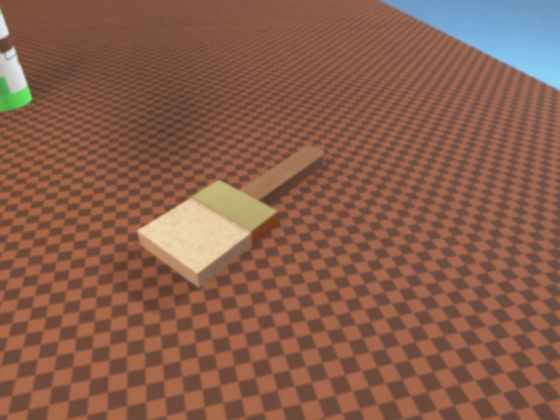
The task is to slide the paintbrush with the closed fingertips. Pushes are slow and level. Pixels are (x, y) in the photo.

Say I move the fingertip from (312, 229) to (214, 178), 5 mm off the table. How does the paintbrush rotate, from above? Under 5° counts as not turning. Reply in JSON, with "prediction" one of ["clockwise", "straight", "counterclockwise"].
{"prediction": "counterclockwise"}

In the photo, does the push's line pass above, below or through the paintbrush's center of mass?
Above it

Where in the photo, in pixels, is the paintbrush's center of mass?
(238, 208)

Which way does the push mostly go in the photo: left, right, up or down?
left
